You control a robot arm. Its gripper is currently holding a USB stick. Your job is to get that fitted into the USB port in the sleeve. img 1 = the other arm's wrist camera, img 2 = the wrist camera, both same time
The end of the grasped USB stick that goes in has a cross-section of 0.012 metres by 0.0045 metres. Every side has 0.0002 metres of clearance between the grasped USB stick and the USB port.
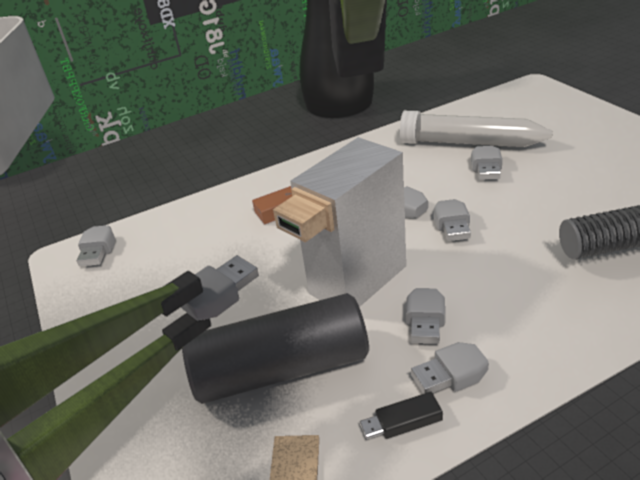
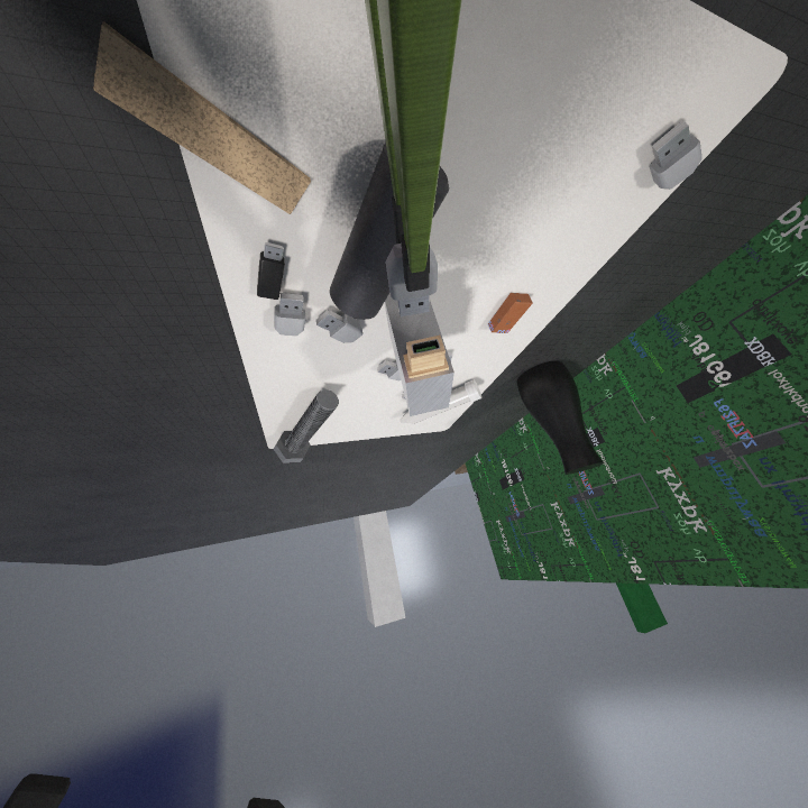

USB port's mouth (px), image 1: (289,225)
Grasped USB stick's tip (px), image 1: (248,265)
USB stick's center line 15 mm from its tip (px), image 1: (217,286)
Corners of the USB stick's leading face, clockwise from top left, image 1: (236,254), (257,267), (259,276), (238,262)
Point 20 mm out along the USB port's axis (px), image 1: (252,251)
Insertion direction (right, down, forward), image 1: [0.68, -0.51, 0.53]
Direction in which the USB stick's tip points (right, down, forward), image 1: [0.68, -0.51, 0.53]
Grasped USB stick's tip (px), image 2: (413,310)
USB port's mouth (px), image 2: (425,346)
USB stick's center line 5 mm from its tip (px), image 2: (413,301)
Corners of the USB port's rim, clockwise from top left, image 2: (412,345), (436,339), (439,347), (414,353)
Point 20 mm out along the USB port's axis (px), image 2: (425,319)
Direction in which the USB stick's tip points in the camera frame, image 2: [0.07, 0.42, 0.91]
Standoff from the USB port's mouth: 26.7 mm
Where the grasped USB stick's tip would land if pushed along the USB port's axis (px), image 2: (416,348)
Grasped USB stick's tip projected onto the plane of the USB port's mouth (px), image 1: (297,230)
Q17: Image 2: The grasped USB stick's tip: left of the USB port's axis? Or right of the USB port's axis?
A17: Left
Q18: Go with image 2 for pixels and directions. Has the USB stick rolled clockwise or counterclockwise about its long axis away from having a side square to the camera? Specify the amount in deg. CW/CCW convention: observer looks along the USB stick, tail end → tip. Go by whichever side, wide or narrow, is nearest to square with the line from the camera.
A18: 8° counterclockwise
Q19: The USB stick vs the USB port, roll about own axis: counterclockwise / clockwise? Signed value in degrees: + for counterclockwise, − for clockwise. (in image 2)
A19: -3
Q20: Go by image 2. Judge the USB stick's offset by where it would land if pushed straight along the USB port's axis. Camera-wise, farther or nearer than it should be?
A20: Nearer
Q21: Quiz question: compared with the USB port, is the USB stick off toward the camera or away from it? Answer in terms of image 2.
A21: Toward it
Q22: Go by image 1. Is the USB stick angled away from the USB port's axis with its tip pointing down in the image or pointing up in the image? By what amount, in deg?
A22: 0°
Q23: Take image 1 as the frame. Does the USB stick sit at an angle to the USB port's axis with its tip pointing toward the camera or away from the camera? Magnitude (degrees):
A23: 0°
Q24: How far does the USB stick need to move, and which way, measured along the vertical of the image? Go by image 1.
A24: 3.3 mm toward the top
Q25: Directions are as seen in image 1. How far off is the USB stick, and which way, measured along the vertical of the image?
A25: 3.3 mm toward the bottom
